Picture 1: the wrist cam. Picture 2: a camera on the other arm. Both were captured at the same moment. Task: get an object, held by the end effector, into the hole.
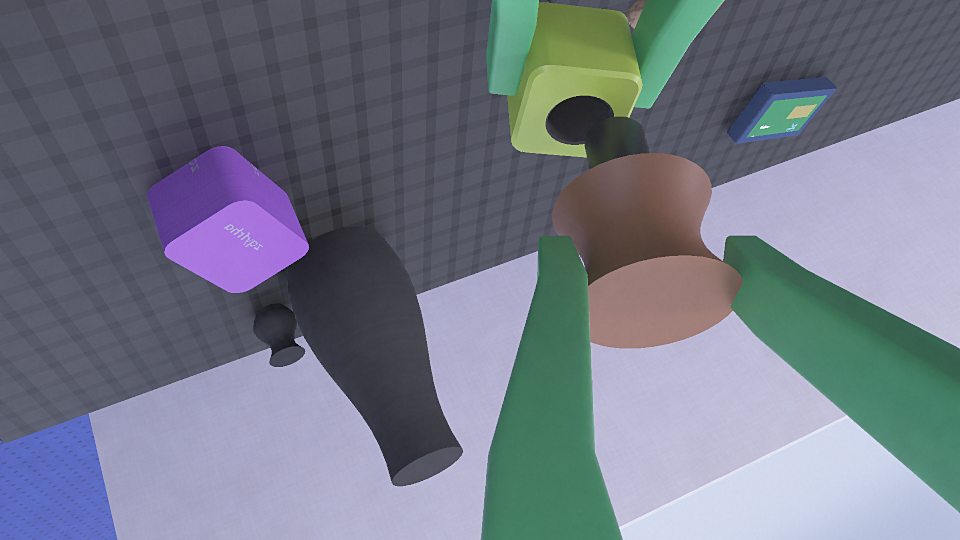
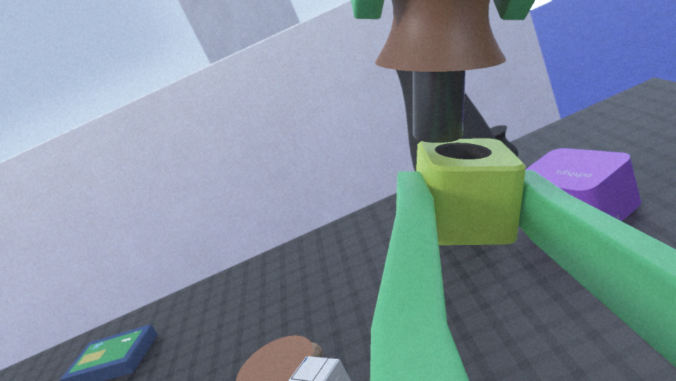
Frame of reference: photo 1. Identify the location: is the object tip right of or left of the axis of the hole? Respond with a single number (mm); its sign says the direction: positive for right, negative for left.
7.4
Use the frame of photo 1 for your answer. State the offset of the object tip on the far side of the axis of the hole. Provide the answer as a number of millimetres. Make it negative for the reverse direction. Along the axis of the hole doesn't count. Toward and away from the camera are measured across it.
2.9
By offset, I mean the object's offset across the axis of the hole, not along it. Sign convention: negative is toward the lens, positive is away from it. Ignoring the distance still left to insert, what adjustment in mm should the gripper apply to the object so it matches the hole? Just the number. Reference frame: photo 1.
-2.9
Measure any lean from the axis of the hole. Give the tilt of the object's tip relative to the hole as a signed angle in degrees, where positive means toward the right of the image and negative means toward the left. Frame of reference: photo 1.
-2°
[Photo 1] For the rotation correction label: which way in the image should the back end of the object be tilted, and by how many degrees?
Left, 2°
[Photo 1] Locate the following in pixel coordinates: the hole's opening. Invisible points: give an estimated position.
[579, 121]
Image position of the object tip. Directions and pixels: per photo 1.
[613, 137]
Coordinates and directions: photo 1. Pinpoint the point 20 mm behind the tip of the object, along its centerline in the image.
[629, 200]
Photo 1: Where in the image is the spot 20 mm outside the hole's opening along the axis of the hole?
[589, 183]
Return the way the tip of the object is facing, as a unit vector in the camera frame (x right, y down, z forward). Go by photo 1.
[-0.08, -0.82, 0.56]
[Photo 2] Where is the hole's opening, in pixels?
[463, 150]
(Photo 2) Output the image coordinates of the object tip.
[437, 136]
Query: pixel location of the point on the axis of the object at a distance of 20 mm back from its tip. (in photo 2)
[439, 67]
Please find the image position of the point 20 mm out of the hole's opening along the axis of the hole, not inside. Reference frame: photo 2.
[468, 83]
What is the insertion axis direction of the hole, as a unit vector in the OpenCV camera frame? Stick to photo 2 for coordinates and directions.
[0.01, 0.93, 0.37]
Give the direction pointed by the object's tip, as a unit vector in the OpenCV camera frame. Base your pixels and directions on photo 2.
[0.05, 0.93, 0.37]
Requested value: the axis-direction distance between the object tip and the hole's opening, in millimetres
4.7
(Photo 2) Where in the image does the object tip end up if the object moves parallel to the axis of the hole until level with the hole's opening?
[436, 151]
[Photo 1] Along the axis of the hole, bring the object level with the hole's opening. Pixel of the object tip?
[611, 123]
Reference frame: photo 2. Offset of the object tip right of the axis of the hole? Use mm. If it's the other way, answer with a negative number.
-7.7
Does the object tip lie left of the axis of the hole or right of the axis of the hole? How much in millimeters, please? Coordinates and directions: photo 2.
7.7 mm left
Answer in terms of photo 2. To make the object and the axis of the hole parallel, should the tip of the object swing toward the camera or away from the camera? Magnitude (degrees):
1° toward
